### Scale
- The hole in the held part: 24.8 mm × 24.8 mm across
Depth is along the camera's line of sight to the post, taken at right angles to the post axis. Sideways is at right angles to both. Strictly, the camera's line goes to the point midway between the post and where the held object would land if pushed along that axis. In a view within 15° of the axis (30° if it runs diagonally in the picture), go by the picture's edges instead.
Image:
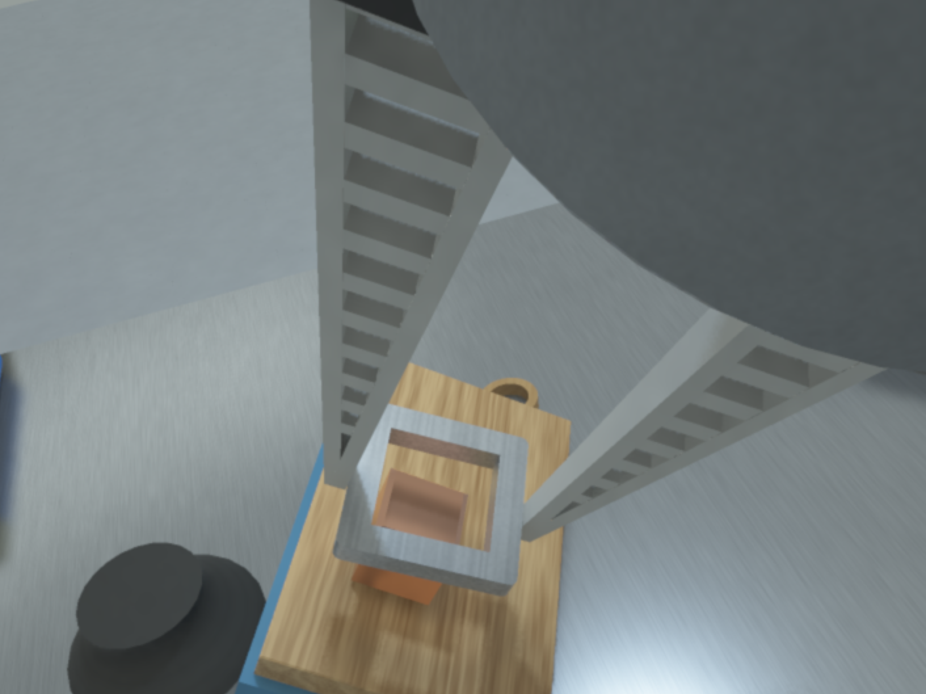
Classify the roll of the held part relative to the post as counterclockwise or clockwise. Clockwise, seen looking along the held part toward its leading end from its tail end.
Counterclockwise

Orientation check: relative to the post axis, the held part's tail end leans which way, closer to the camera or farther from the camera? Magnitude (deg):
7 degrees closer

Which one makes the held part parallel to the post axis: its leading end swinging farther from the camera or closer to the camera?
Closer

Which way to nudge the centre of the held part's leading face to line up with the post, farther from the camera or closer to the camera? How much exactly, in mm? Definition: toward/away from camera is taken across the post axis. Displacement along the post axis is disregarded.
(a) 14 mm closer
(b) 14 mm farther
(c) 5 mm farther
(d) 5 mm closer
c

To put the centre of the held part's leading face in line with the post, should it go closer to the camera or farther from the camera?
Farther

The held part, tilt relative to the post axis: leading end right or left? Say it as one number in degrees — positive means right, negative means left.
2

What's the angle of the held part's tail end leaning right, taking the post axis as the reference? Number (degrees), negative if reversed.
-2

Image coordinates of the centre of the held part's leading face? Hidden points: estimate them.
(432, 502)

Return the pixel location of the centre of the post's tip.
(424, 508)

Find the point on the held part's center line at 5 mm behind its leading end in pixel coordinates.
(437, 490)

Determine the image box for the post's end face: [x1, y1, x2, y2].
[382, 470, 463, 549]

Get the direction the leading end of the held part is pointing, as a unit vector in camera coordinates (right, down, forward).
[-0.23, 0.54, 0.81]

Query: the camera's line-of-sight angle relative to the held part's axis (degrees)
34

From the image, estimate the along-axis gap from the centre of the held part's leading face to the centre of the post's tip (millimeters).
9

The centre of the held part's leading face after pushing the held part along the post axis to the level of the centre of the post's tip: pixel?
(420, 524)

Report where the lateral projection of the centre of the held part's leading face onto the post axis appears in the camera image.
(436, 486)
